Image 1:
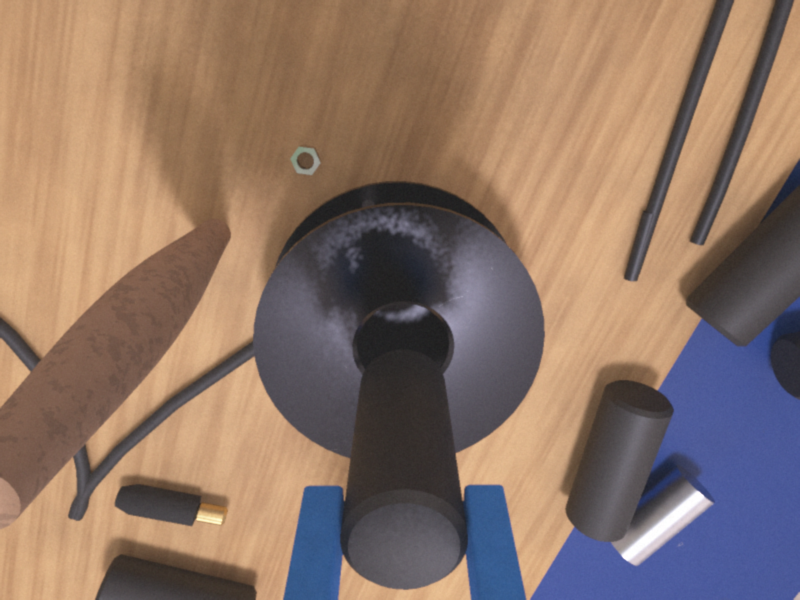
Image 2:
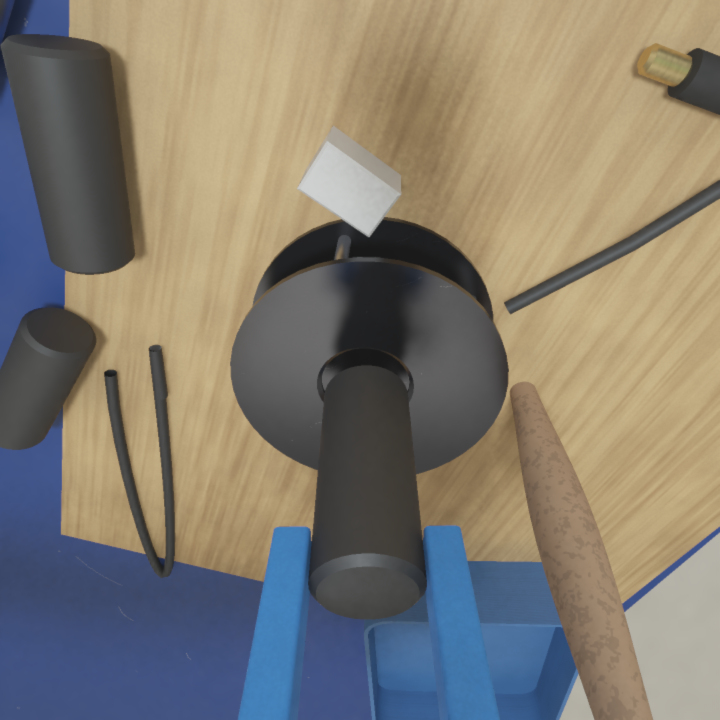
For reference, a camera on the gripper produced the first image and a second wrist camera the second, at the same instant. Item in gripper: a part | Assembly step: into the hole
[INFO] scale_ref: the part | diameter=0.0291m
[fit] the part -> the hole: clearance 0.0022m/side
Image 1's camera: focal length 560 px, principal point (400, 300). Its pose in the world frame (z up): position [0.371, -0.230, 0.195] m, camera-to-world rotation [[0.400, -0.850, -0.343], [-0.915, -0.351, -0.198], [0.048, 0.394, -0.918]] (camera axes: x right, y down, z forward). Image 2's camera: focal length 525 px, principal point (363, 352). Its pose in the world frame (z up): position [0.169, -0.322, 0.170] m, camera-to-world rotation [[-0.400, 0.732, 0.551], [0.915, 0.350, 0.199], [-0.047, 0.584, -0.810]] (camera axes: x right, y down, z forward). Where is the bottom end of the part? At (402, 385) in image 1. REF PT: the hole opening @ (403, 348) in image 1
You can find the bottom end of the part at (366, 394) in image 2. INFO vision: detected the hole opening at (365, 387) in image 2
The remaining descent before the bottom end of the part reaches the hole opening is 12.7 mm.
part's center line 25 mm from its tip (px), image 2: (366, 447)
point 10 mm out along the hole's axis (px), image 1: (405, 362)
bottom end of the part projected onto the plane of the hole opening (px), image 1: (401, 366)
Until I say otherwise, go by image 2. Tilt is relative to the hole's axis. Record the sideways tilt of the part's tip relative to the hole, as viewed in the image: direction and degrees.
Left, 3°
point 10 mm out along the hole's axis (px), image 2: (363, 404)
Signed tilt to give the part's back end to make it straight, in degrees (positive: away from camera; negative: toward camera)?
-2°
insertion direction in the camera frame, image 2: [0.05, -0.58, 0.81]
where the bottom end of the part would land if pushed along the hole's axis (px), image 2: (367, 371)
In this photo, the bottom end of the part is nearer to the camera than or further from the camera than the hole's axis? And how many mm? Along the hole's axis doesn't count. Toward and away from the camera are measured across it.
7.4 mm nearer
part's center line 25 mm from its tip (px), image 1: (403, 426)
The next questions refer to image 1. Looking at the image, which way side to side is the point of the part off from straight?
Right
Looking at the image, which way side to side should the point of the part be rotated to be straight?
Left
